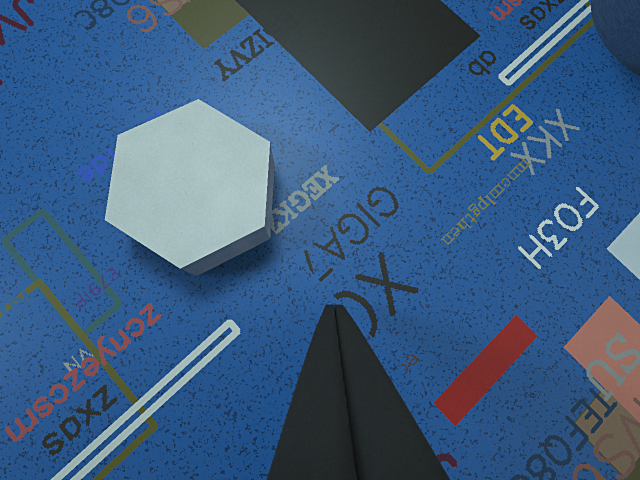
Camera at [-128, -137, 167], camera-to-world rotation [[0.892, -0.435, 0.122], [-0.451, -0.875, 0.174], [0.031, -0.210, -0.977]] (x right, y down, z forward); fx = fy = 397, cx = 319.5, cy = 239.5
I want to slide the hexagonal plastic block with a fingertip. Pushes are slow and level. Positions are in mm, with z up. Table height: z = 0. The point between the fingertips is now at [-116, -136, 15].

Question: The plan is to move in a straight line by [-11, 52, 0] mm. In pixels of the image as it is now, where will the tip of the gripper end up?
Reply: [248, 202]

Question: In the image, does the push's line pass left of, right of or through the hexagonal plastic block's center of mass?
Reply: Right of it

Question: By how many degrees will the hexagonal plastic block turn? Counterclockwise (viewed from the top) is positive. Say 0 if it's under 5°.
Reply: 8

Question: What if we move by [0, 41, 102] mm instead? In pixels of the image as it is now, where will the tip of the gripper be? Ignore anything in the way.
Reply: [251, 22]
